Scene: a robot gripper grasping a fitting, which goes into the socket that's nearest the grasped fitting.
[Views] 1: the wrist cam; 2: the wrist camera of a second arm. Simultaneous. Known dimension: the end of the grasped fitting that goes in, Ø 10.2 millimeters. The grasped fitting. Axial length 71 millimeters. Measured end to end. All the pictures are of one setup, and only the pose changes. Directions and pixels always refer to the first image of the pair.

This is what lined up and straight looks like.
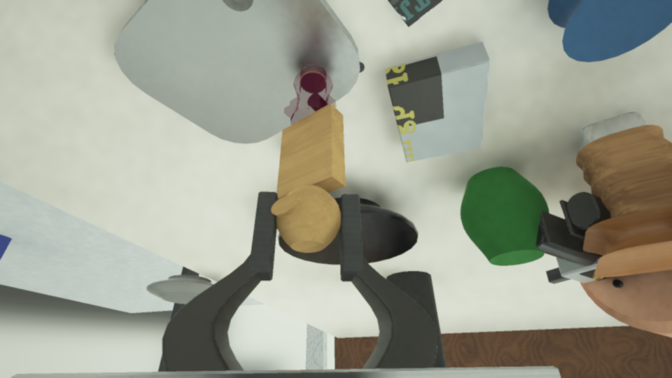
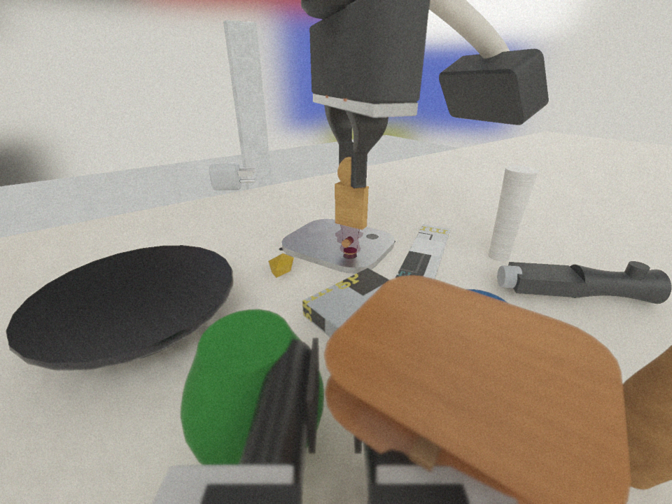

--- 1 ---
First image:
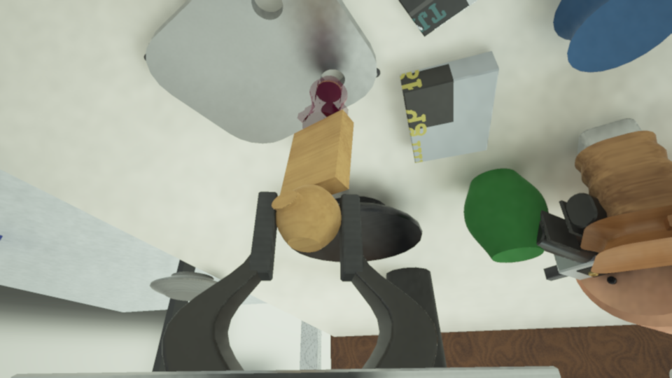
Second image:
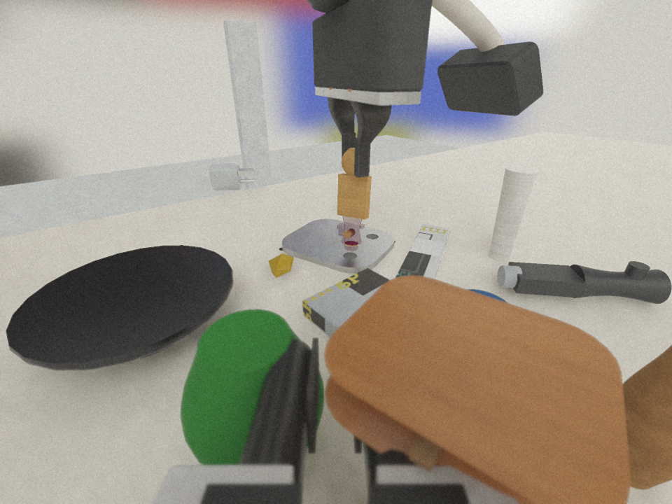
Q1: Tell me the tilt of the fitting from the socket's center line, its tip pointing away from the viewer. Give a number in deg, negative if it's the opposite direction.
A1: 5
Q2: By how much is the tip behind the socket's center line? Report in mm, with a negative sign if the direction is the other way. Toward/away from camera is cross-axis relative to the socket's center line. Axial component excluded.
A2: -1
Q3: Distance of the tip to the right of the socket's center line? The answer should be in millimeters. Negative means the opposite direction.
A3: -1
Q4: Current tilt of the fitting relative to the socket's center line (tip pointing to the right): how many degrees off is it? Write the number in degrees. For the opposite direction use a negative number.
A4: 6
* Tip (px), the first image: (329, 85)
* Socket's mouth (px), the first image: (332, 79)

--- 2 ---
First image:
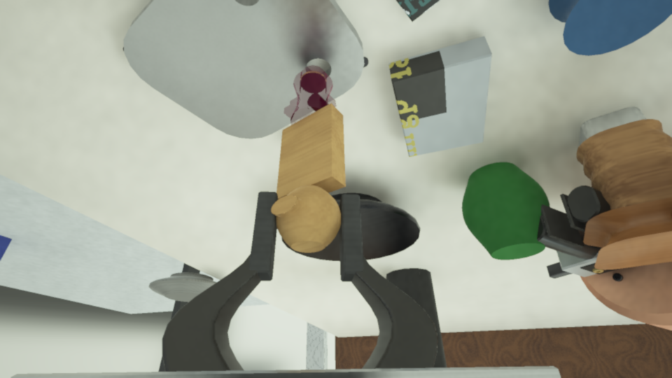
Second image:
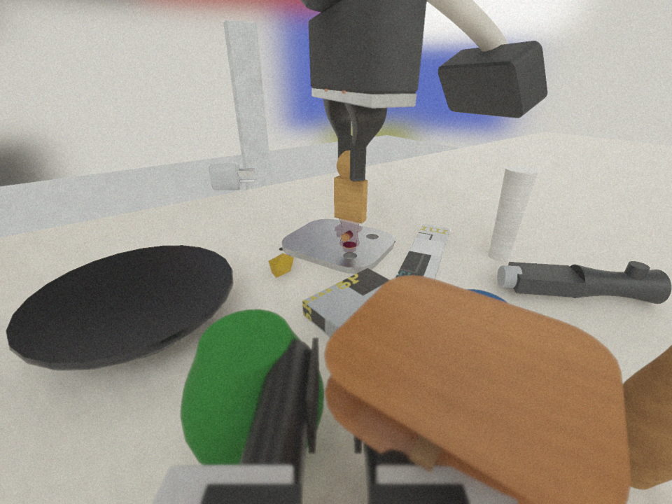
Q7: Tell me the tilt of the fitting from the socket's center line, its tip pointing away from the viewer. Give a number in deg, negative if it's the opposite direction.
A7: 0
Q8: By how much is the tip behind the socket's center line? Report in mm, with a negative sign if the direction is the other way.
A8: 0
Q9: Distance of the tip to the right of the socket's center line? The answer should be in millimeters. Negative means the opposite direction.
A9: -2
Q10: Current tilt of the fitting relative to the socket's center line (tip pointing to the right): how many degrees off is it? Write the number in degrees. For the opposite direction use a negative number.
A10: 0
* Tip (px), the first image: (313, 75)
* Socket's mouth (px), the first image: (318, 69)
